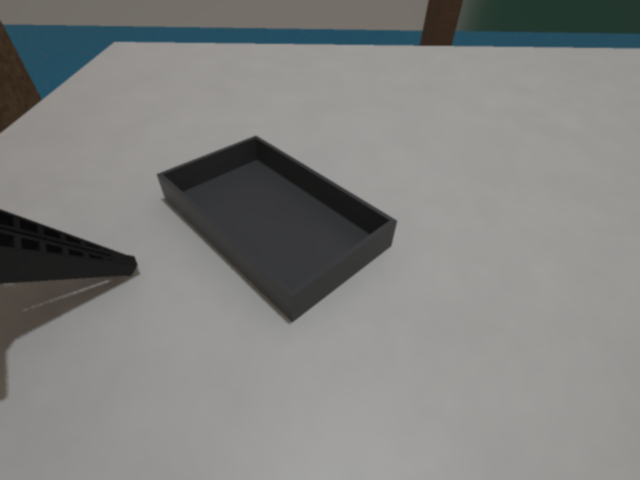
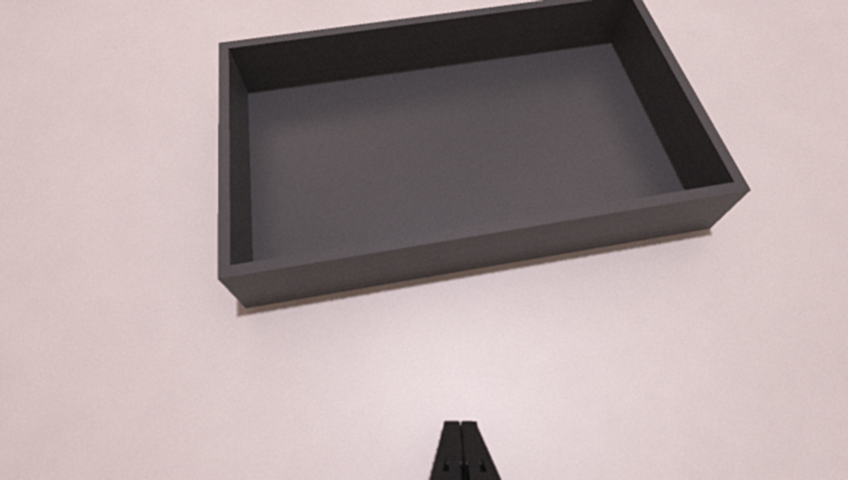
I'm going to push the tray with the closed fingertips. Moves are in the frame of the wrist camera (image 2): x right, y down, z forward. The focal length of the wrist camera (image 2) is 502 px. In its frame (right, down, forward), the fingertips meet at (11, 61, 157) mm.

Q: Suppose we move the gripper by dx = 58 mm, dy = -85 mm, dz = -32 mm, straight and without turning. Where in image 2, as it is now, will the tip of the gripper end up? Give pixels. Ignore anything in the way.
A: (703, 143)

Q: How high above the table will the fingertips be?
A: 73 mm

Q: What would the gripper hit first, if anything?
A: Nothing
